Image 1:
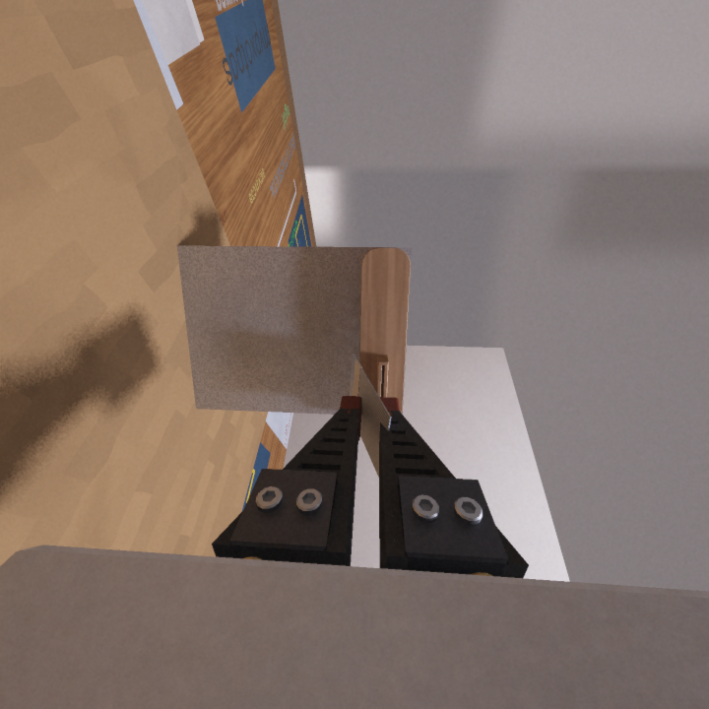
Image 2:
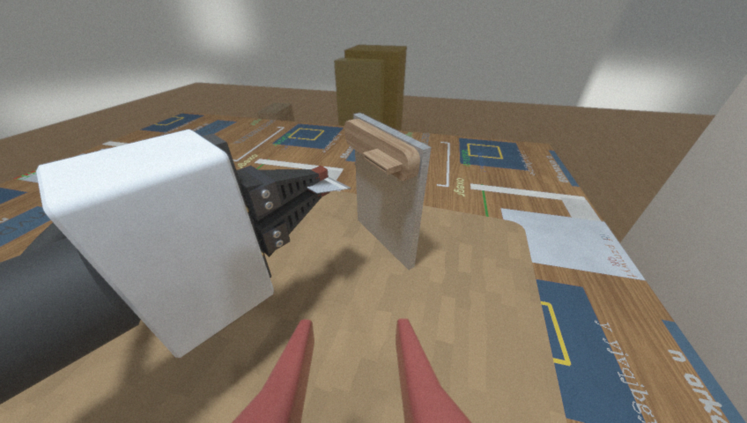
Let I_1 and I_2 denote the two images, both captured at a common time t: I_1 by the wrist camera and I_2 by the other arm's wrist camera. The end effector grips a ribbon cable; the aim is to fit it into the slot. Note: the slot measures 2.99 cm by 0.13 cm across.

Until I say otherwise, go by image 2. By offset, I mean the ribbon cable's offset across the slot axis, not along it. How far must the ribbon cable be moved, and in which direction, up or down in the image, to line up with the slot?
5 mm up

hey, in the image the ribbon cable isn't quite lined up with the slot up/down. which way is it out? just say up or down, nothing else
down

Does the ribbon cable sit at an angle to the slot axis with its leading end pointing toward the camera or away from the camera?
away

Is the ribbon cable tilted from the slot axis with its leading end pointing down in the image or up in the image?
down

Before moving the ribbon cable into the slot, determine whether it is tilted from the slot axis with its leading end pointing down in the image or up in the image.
down

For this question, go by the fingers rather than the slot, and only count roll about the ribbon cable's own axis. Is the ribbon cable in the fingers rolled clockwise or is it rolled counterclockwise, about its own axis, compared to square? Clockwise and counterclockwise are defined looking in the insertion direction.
clockwise

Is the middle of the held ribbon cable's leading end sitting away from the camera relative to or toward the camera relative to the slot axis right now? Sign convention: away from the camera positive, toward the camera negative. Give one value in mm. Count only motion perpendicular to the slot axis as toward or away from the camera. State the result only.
19

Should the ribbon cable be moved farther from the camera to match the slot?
No
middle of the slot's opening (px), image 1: (382, 393)
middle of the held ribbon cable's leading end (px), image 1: (351, 383)
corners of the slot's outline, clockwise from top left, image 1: (382, 365), (384, 365), (382, 419), (379, 419)
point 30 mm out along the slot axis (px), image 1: (384, 418)
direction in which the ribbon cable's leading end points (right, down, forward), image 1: [-0.31, -0.51, 0.80]
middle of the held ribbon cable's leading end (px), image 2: (337, 181)
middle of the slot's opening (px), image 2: (374, 163)
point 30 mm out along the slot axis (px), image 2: (340, 173)
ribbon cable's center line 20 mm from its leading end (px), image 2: (319, 183)
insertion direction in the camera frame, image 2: [0.83, -0.34, 0.45]
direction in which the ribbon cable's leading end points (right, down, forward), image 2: [0.55, -0.16, 0.82]
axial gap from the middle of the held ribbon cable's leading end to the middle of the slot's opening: 27 mm
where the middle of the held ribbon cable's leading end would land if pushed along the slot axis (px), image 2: (365, 172)
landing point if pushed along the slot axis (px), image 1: (354, 366)
